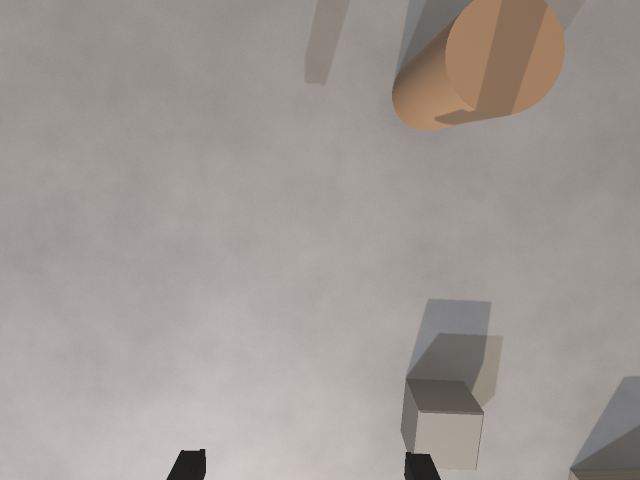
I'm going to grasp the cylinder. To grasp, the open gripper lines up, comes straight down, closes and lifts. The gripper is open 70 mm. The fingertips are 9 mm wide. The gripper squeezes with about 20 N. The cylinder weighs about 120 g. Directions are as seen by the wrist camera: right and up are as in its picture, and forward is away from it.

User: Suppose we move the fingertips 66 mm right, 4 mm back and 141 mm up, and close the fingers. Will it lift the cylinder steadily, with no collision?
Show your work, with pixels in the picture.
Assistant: Open fingertips: [395, 54] and [597, 61]
Their height above the table: 99 mm
Way in: clear.
The fingers overlap it by 3 mm from their tips.
Width at the pads: 39 mm
Once gripped, the pads press on it head-on.
Weight: about 120 g
Center of mass: [456, 79], 1 mm horizontally from the middle of where it's gripped
The pads can hold that.
Answer: Yes

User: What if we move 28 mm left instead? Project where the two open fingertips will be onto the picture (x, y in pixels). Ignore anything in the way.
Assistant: [126, 460] and [325, 463]

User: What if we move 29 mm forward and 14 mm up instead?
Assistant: [223, 391] and [391, 394]

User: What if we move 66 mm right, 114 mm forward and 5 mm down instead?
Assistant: [362, 374] and [476, 376]
